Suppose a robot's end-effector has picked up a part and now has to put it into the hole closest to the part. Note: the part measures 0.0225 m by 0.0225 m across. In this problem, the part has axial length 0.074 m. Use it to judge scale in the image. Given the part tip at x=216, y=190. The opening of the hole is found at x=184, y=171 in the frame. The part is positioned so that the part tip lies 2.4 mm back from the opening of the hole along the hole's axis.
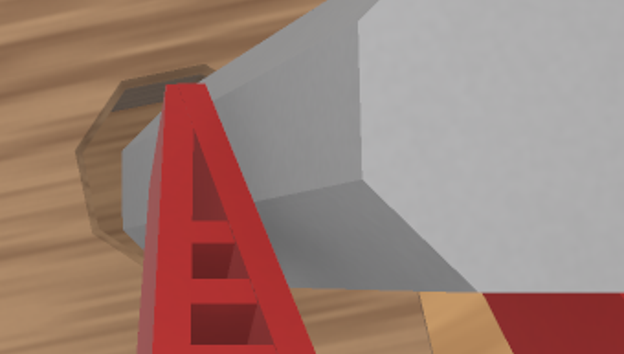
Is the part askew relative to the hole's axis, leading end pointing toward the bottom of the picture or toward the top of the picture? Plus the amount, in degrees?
0°
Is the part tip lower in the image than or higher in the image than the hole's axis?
lower
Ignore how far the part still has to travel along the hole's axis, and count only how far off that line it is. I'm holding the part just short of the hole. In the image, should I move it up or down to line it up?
up
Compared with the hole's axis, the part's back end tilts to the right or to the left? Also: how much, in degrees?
right, 4°
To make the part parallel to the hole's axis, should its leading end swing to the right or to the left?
right
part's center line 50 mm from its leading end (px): x=385, y=144
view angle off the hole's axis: 11°
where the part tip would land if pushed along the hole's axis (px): x=212, y=191
